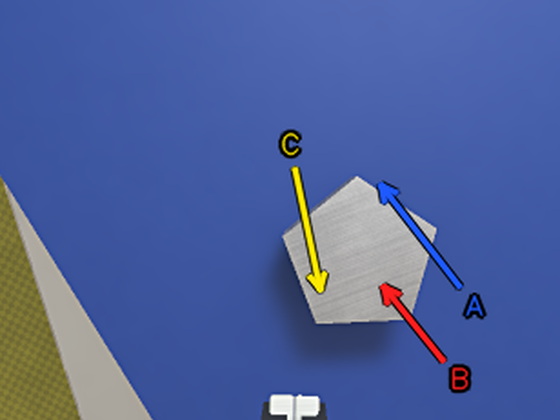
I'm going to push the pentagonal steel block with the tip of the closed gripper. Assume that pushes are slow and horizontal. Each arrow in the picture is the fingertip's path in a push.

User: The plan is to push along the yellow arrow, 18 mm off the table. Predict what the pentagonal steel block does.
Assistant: It slides, and turns counterclockwise by about 50° (seen from above).
